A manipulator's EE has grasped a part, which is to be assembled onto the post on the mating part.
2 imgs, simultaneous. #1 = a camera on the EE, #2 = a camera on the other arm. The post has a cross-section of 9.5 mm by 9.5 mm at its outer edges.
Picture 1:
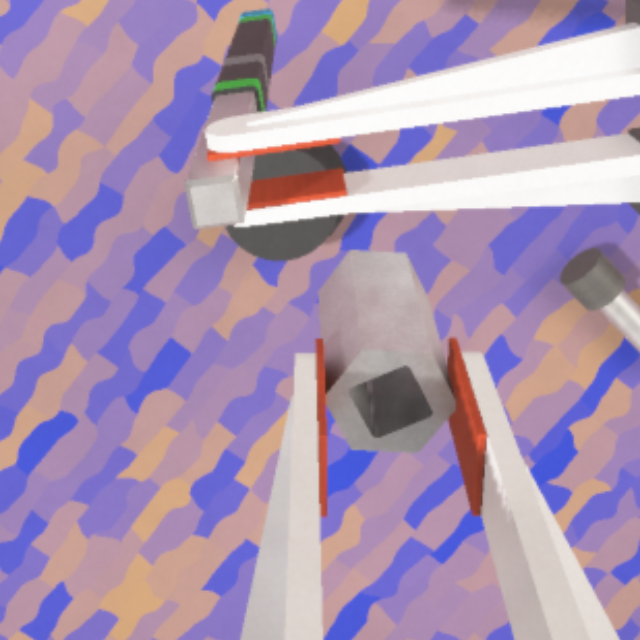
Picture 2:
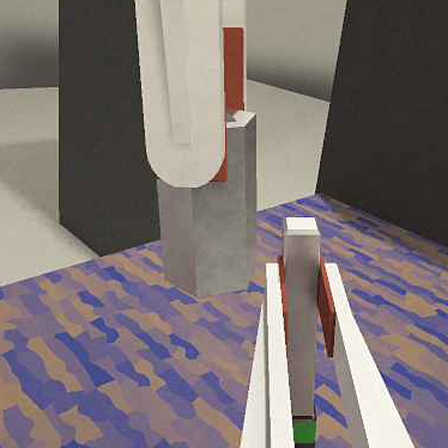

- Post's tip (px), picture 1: (214, 204)
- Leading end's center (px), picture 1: (373, 293)
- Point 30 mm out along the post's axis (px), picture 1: (195, 281)
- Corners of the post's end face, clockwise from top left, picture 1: (188, 186), (233, 180), (240, 222), (196, 227)
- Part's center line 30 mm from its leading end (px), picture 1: (388, 387)
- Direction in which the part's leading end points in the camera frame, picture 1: [-0.02, -0.34, 0.94]
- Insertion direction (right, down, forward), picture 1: [-0.02, -0.34, 0.94]
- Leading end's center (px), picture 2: (212, 273)
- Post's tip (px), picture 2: (301, 223)
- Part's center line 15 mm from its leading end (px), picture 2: (209, 208)
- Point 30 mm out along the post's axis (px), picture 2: (304, 110)
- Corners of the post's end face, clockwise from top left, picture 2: (285, 216), (314, 216), (318, 229), (287, 229)
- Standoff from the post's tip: 1 mm
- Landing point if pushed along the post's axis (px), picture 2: (212, 275)
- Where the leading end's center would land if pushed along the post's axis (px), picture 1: (373, 292)
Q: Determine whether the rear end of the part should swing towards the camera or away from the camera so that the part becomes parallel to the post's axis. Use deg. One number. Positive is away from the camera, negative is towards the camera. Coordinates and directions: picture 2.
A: 0
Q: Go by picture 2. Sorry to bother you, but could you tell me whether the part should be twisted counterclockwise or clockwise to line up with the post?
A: Clockwise
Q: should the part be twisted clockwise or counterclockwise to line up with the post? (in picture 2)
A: clockwise
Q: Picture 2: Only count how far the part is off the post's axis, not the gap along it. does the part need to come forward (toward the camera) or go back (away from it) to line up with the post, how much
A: back, 26 mm
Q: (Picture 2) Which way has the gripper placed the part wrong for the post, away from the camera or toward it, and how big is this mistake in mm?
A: Toward the camera, 26 mm.
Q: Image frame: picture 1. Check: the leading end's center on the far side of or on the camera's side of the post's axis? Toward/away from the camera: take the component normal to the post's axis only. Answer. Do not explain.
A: Far side
